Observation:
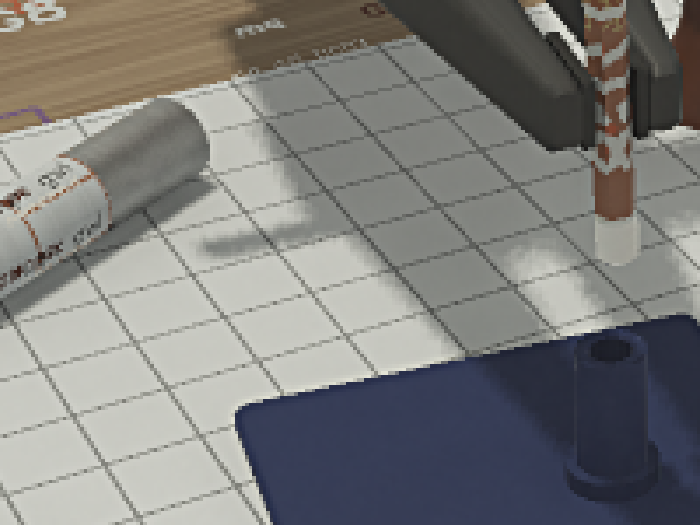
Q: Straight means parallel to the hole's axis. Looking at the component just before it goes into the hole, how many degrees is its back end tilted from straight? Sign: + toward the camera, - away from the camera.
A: +3.5°
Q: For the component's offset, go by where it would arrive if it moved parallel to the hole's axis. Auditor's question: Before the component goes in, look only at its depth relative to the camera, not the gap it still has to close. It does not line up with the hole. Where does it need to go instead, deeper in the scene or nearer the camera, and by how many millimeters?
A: Deeper in the scene, 3.9 mm
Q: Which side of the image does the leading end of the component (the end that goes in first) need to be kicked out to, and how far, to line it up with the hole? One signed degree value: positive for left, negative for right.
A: 1.8°
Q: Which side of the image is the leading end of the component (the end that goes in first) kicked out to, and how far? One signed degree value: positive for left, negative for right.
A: -1.8°
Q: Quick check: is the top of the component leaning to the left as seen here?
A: Yes.
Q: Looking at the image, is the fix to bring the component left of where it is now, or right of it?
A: The fix is to bring it left.
